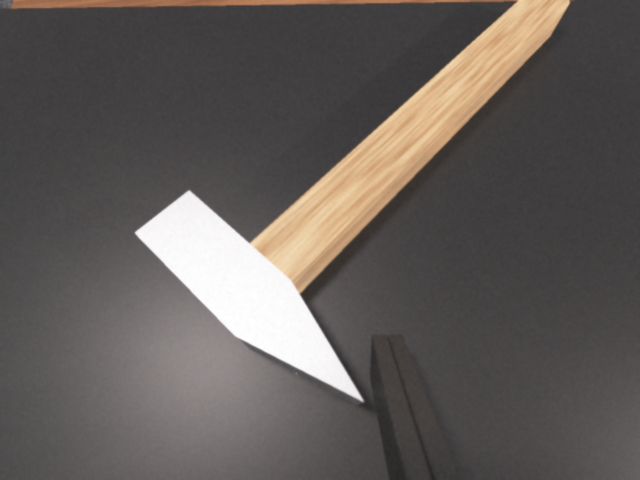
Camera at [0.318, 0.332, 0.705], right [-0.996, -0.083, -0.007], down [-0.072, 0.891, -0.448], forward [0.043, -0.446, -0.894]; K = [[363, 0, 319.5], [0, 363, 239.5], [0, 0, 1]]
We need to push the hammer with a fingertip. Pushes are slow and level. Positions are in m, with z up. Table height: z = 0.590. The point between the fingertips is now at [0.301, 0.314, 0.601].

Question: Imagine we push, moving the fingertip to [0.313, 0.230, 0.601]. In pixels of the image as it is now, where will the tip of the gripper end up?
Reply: [357, 124]

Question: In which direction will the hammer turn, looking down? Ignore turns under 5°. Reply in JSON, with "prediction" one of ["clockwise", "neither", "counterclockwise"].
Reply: {"prediction": "counterclockwise"}

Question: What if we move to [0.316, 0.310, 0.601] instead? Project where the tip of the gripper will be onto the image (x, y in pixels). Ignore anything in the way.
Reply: [334, 334]

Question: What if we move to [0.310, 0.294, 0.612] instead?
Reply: [360, 269]
